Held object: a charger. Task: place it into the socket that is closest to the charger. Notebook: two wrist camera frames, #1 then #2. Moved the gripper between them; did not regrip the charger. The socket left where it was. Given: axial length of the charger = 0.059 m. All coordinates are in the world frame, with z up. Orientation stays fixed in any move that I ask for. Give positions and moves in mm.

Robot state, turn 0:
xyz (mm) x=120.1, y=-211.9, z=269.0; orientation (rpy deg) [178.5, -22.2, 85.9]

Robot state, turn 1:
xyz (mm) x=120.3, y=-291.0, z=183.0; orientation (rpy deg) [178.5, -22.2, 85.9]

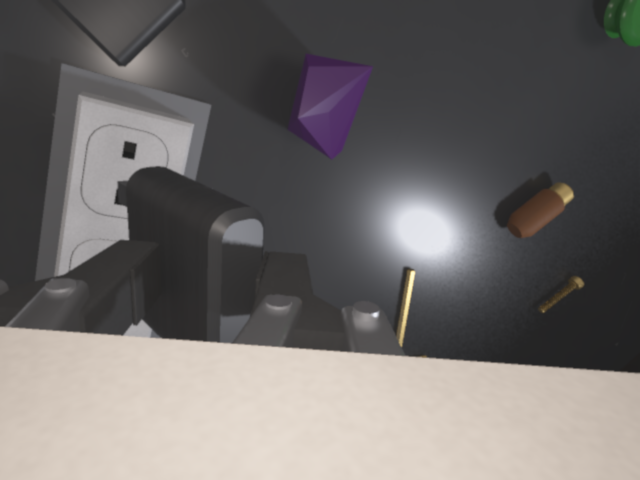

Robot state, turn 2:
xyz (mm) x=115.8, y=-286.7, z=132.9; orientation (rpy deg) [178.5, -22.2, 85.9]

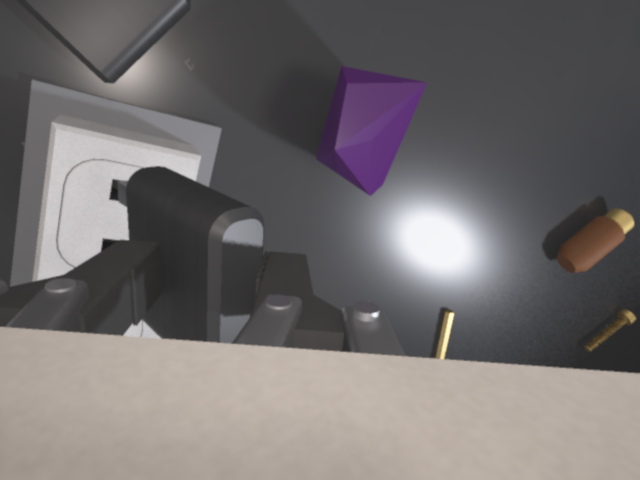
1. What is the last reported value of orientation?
[178.5, -22.2, 85.9]

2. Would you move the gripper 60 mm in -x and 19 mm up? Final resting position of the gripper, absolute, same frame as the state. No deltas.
x=55.8, y=-286.7, z=151.9
